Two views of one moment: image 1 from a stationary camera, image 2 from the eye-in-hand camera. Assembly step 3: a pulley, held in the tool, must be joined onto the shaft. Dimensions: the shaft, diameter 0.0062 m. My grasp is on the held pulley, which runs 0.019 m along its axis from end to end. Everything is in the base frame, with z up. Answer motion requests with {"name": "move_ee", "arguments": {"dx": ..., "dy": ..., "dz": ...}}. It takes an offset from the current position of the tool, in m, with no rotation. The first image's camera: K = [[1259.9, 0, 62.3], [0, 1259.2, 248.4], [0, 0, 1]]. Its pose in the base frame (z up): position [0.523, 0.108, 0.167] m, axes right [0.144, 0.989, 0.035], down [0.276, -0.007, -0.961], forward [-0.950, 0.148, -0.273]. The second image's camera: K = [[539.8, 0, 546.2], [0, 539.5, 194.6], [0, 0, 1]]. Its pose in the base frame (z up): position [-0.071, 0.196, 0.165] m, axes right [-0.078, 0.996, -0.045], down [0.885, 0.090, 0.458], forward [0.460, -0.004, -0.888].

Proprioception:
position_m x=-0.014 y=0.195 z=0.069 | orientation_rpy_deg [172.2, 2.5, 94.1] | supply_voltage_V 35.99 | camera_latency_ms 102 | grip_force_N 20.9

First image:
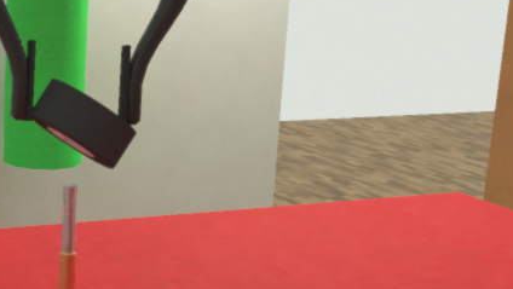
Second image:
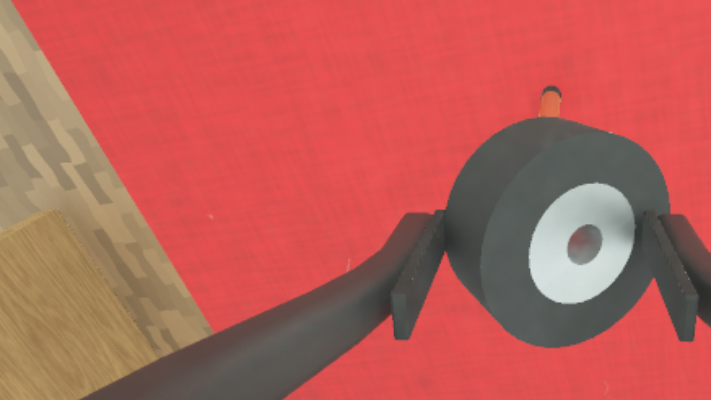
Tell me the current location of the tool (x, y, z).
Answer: x=-0.014 y=0.195 z=0.069
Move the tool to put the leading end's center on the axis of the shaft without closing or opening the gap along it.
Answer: {"name": "move_ee", "arguments": {"dx": 0.004, "dy": 0.000, "dz": 0.000}}
